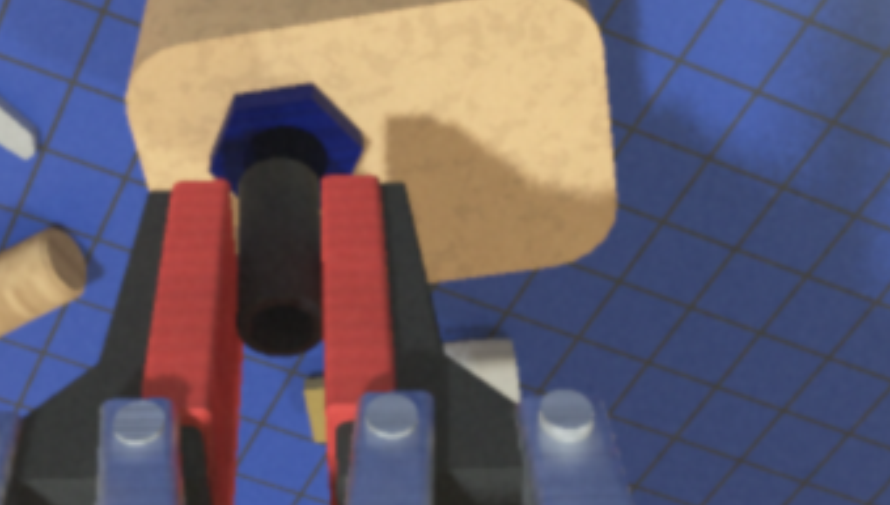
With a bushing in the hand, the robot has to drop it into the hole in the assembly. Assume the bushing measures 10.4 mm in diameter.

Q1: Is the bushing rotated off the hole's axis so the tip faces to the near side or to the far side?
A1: Near side

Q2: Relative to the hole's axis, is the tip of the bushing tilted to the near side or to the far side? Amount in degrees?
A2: 5° to the near side

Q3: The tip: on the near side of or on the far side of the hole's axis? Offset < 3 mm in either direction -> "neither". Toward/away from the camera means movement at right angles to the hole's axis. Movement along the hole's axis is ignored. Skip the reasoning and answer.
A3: neither

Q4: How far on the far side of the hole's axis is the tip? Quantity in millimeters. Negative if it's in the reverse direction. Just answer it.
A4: -1

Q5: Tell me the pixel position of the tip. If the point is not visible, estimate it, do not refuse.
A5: [278, 189]

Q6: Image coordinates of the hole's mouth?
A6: [285, 160]

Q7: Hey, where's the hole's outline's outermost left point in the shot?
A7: [242, 159]

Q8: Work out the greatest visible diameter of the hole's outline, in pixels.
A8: 85

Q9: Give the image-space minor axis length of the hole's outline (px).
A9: 69

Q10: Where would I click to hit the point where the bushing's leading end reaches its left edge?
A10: [238, 189]

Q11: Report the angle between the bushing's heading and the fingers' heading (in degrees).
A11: 6

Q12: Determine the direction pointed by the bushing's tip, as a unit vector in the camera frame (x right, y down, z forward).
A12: [-0.02, -0.54, 0.84]

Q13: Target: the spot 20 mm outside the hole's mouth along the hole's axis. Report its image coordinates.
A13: [283, 262]

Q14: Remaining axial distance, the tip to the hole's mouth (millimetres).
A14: 7 mm

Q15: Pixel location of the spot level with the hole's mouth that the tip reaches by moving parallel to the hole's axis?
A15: [279, 157]
